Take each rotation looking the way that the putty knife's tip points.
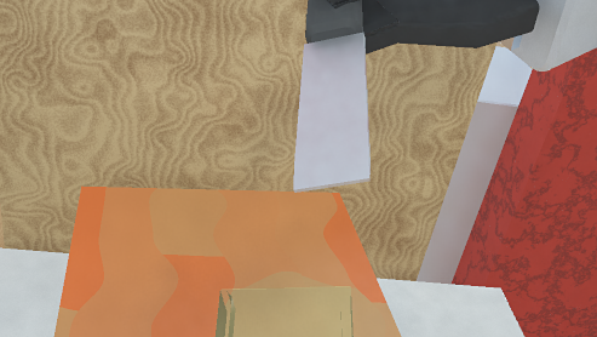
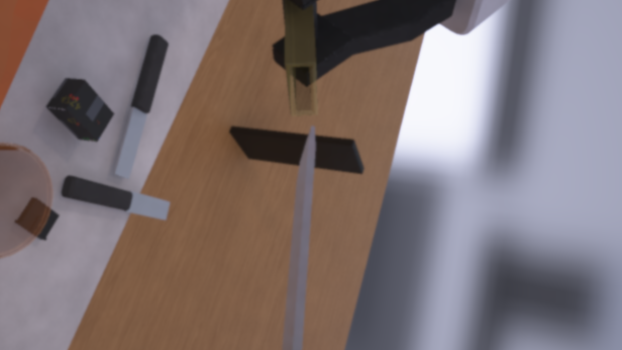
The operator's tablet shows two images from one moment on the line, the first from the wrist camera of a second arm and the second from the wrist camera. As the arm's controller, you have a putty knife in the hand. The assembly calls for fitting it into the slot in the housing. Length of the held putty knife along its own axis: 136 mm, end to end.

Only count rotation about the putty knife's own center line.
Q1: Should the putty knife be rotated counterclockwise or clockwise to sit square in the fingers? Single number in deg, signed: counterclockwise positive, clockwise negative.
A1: +13
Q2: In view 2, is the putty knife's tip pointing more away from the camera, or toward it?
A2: away
